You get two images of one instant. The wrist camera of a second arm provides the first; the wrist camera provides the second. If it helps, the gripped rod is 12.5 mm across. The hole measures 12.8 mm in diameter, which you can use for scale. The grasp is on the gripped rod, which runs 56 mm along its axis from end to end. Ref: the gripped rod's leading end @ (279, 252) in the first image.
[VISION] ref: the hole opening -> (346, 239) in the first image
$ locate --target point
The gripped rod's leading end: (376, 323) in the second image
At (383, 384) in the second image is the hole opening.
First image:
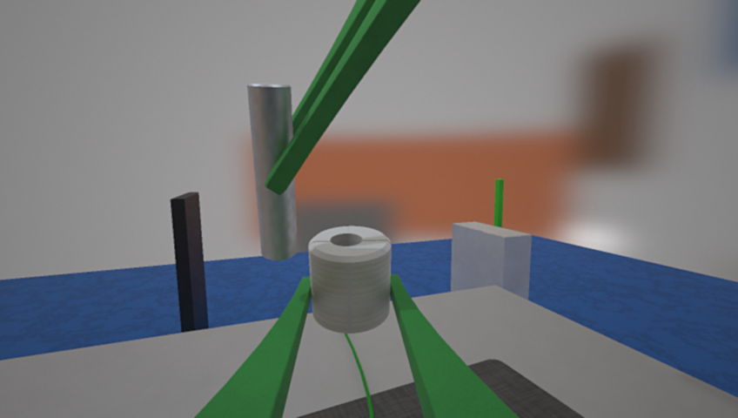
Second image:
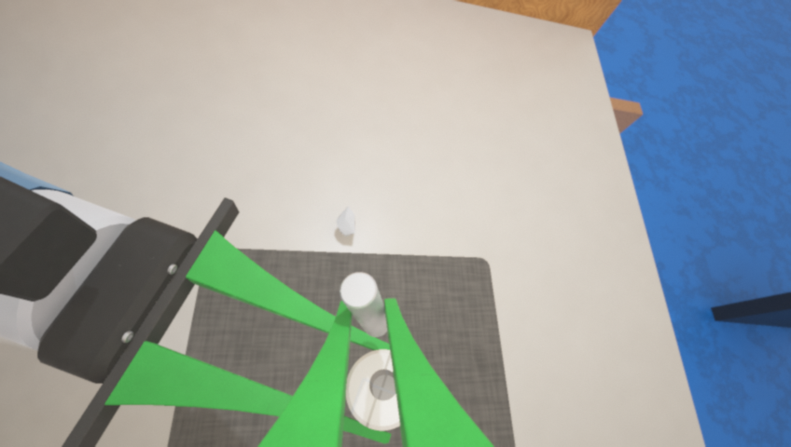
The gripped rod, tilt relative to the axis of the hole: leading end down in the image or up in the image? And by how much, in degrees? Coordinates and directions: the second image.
1° up

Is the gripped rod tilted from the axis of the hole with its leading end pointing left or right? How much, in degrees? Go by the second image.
4° right

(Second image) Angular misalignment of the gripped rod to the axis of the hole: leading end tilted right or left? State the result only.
right

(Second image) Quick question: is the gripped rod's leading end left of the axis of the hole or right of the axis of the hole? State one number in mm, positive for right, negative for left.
-3.7

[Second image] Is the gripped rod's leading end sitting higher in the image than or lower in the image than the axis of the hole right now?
higher

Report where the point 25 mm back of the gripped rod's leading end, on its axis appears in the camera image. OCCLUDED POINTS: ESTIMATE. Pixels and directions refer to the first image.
(275, 185)

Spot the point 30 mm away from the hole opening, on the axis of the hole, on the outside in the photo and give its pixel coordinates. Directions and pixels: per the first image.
(344, 164)

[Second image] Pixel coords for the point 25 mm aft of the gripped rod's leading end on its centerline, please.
(369, 311)

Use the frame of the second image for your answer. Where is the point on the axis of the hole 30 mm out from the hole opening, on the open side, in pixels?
(381, 378)

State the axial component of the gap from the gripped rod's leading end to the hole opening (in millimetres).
0.7

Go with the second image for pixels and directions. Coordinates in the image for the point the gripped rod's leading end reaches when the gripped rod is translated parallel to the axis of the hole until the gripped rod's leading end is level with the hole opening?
(376, 324)

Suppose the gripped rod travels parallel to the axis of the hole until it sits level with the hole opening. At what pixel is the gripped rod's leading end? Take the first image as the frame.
(279, 254)

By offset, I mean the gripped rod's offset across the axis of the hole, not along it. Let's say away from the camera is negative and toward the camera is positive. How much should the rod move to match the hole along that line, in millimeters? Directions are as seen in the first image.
-9.1 mm

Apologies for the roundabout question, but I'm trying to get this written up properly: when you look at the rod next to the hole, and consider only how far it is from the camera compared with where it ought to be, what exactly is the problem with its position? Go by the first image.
It's too close to the camera
